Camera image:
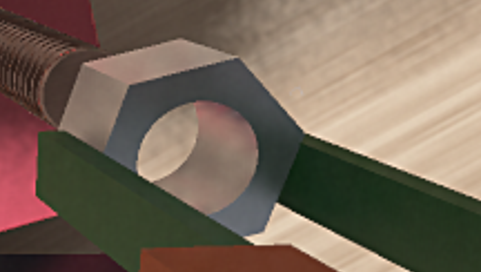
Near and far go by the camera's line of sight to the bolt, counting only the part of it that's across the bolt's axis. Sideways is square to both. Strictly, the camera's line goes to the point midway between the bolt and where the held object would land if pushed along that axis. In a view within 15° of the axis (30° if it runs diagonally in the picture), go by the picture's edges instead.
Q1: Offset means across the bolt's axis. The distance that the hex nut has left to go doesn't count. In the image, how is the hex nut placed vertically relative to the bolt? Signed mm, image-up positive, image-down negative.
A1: -1 mm

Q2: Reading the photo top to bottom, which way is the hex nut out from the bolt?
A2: Toward the bottom

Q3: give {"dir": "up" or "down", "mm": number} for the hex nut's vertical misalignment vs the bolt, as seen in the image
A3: {"dir": "down", "mm": 1}

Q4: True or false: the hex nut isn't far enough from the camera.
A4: False

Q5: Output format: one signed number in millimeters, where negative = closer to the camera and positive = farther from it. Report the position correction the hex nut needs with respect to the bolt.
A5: -1
